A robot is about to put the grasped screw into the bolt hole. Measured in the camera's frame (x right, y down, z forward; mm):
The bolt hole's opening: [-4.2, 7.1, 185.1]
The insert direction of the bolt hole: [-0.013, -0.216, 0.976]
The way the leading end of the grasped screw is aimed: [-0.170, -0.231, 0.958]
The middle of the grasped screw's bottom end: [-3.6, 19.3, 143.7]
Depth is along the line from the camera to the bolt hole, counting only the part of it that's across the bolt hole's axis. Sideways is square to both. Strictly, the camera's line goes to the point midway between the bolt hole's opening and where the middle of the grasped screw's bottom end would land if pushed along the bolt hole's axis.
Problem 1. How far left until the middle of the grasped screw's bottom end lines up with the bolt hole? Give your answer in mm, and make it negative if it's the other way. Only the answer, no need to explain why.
0

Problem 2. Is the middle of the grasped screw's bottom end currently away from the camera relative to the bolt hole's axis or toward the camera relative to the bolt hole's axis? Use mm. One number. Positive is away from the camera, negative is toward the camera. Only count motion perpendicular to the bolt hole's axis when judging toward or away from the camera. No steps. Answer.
3

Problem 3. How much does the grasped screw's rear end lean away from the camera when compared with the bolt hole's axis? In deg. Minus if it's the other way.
0.7

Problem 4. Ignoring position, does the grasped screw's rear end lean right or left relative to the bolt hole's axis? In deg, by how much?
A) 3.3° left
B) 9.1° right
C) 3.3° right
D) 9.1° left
B
